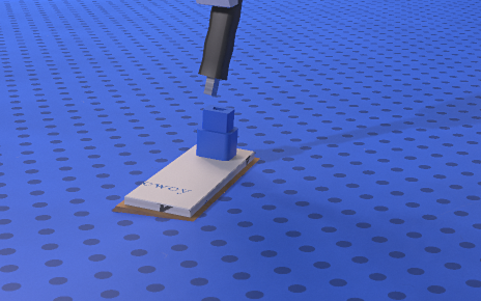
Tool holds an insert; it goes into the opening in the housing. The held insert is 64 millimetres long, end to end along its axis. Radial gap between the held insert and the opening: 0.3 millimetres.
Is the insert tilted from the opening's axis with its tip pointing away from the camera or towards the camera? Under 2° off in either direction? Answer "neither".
towards
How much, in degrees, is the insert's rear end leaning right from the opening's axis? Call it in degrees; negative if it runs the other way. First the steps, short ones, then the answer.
Tip at [209, 94]
30 mm back along its center line: [224, 21]
If it were straight, that would be at [212, 21]
The difference has a component of 11.2 px right
At about 2.51 px/mm, that's 11.2 / 2.51 = 4.5 mm
Its rear end leans asin(4.5 / 30) = 9° that way, so its tip points left
So: +9
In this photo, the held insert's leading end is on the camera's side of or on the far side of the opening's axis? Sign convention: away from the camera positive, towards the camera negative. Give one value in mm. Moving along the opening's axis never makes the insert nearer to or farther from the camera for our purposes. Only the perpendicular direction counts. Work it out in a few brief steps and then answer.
Tip at [209, 94], opening at [218, 109]
Gap along the axis ≈ 6.0 mm
Pushed straight in, it lands at [208, 108]
Its miss has a component of 0.6 px towards the camera
Scale that way ≈ 0.66 px/mm
Offset = 0.6 / 0.66 = 0.9 mm
So: -0.9
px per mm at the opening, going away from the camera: 0.7
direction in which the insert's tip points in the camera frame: [-0.23, 0.95, 0.19]
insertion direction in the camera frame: [-0.10, 0.91, 0.41]
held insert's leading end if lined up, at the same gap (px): [219, 95]
